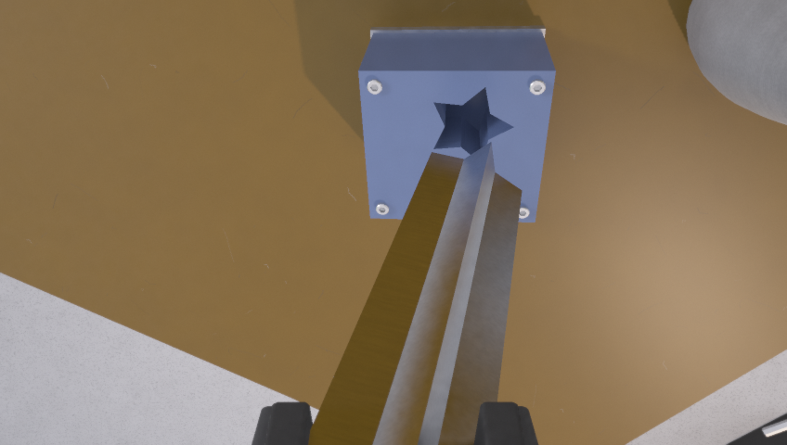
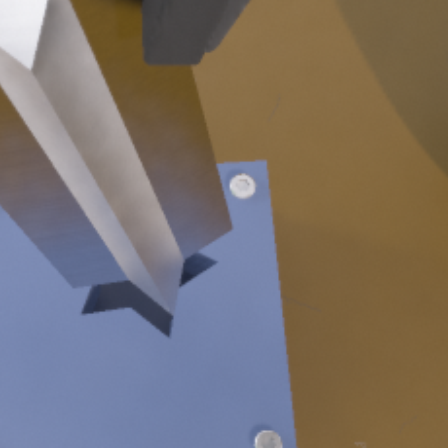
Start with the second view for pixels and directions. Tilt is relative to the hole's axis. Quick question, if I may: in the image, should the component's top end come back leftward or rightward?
It should come back 8.5° rightward.

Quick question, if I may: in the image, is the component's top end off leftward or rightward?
It is off 8.5° leftward.

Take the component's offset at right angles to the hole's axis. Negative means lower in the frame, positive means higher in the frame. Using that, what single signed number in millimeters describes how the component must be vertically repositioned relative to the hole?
+1.1 mm

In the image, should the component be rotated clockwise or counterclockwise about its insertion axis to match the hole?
counterclockwise

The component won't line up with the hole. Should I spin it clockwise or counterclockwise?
Spin it 2.3° counterclockwise.

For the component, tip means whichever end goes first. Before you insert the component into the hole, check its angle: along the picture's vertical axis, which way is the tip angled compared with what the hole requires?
Down
